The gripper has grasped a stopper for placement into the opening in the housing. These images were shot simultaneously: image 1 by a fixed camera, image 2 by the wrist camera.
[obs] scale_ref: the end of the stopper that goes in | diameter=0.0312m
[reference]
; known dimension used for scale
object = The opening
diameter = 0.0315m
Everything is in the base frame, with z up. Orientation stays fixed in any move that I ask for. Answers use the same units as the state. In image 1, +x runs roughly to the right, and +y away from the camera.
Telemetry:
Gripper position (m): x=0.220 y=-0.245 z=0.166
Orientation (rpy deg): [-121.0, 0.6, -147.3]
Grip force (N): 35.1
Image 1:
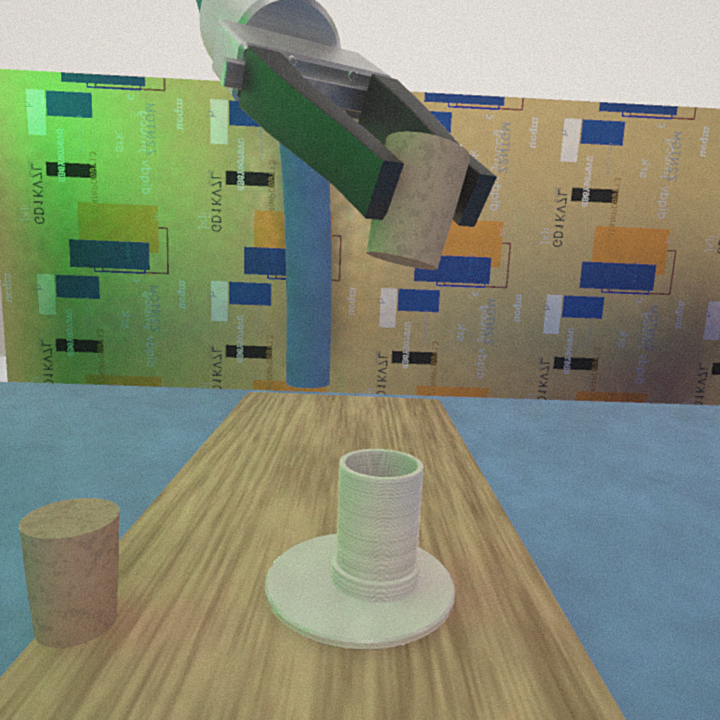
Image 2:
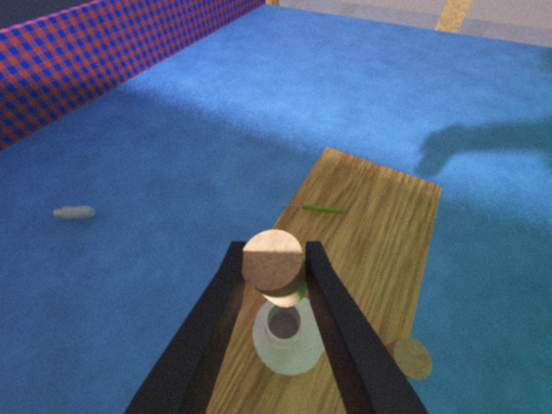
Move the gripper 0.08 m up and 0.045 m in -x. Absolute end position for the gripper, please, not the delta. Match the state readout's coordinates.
x=0.175 y=-0.245 z=0.246
